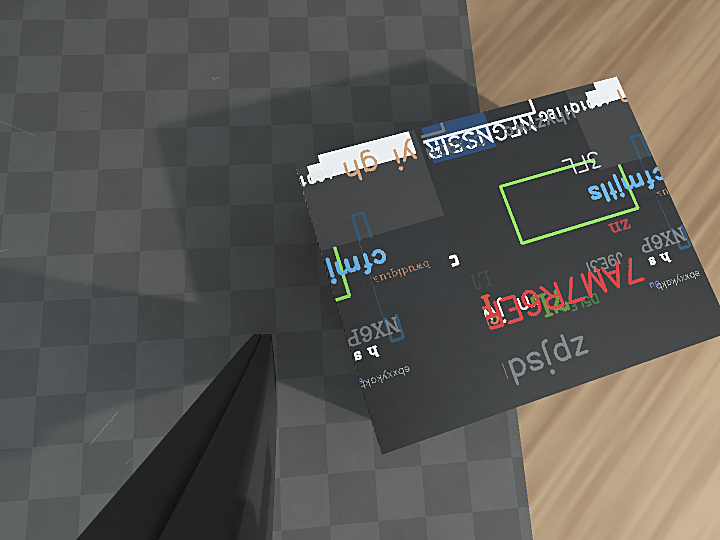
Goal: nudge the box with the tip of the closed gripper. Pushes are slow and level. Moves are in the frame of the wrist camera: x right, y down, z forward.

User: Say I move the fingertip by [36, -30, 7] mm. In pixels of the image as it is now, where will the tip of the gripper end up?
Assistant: [377, 260]

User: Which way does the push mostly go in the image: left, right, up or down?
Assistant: right

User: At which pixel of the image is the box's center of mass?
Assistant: [486, 258]

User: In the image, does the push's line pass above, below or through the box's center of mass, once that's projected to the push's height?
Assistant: Above it

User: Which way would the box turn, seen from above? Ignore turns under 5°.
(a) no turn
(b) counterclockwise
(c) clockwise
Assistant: c

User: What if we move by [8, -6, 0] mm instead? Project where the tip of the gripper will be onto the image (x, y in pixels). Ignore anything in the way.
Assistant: [289, 336]

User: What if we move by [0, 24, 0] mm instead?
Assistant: [265, 429]
